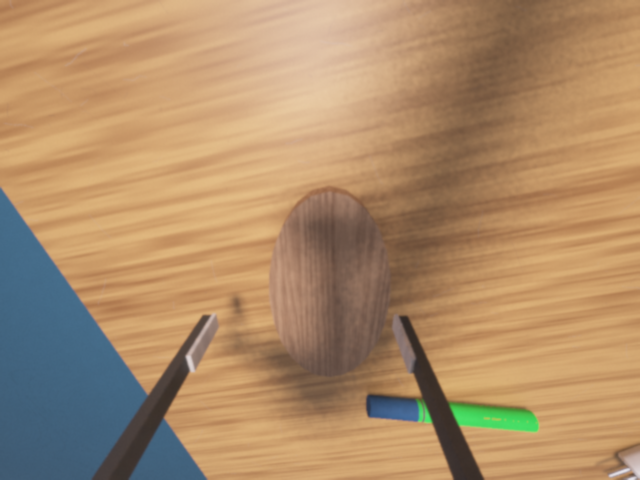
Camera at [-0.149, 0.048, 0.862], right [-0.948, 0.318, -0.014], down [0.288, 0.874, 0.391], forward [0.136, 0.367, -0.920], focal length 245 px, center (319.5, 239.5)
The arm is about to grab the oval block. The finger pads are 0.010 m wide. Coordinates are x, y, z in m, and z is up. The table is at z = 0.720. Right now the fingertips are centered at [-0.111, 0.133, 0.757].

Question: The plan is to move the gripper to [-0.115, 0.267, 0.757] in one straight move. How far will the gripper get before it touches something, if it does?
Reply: All the way
